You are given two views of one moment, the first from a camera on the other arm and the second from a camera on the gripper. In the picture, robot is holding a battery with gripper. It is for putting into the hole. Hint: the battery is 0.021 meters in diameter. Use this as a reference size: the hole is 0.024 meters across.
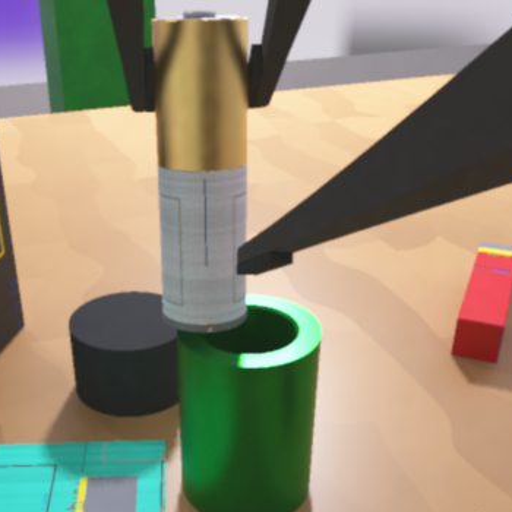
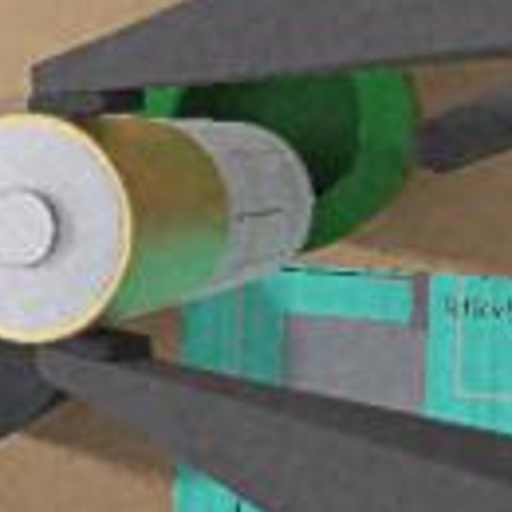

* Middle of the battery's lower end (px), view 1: [204, 317]
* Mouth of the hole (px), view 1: [248, 328]
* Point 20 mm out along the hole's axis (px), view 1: [250, 255]
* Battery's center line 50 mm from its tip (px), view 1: [201, 113]
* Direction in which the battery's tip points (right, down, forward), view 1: [0.02, 0.91, 0.41]
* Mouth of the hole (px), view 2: [267, 120]
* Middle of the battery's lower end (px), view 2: [235, 202]
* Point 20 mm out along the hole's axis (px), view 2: [245, 118]
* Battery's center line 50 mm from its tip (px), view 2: [101, 218]
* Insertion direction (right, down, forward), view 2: [0.31, 0.03, 0.95]
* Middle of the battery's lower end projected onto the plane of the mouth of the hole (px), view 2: [237, 201]
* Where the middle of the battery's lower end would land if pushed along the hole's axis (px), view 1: [204, 322]
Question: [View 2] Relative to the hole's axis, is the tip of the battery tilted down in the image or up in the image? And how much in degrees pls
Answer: 0 deg
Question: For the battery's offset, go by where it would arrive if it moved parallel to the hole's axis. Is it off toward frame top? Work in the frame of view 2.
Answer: No
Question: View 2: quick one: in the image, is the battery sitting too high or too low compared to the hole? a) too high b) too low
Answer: b
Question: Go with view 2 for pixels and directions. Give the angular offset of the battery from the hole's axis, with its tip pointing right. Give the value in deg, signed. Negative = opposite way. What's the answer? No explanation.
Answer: +7
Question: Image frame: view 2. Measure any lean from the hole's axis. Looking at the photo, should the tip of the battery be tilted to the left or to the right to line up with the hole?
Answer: To the left.
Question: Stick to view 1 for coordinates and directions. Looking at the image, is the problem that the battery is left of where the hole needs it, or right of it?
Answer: It's left of it.
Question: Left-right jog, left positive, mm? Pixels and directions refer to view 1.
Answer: -11.1 mm
